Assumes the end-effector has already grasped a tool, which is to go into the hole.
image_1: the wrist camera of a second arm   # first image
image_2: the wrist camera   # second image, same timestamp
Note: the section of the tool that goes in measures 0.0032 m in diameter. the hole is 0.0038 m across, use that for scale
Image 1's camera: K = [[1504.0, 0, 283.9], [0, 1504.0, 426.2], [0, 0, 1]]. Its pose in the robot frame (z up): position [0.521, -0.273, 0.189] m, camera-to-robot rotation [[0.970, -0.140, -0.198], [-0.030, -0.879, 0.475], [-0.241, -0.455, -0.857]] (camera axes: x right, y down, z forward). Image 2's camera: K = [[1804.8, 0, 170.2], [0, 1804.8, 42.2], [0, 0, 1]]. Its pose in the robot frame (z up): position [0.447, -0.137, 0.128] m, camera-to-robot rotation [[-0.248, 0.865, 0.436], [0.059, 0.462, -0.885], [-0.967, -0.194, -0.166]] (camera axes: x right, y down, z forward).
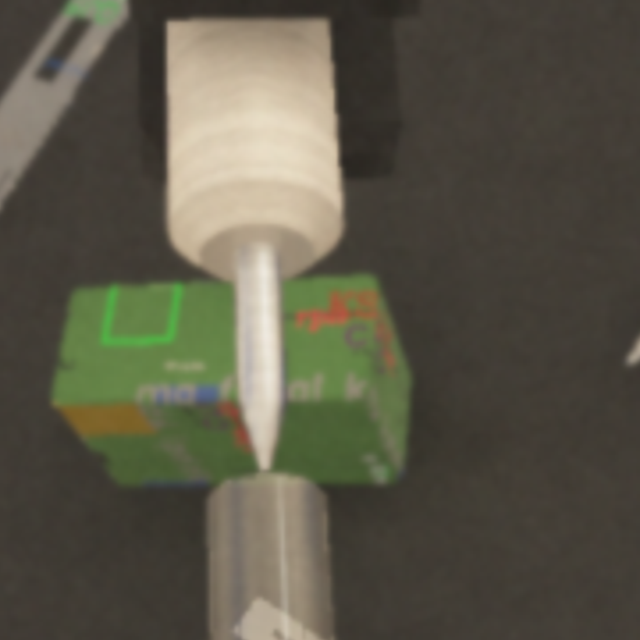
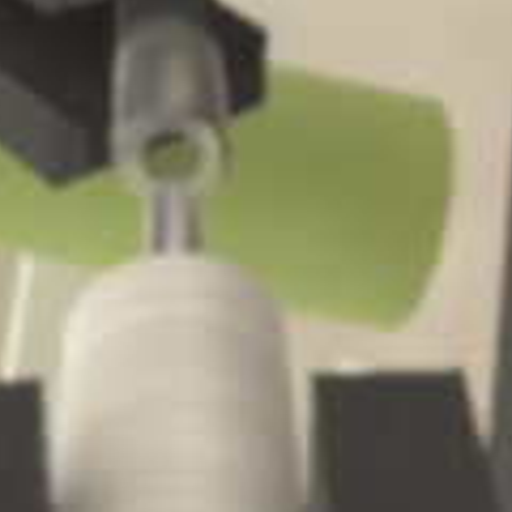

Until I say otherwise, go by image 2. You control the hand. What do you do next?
It's lined up and straight, so push it straight in.
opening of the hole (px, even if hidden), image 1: (266, 494)
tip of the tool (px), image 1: (265, 471)
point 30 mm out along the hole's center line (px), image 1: (251, 99)
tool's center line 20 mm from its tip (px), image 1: (255, 201)
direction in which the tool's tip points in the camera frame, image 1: [0.04, 0.90, -0.43]
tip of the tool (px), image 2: (171, 171)
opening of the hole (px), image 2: (171, 158)
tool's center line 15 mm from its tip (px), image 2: (175, 315)
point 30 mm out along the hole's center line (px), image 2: (179, 484)
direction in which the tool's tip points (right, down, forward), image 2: [-0.01, -0.45, 0.89]
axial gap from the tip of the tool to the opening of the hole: 1.5 mm
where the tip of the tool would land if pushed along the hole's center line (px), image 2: (171, 158)
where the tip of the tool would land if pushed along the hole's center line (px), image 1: (266, 494)
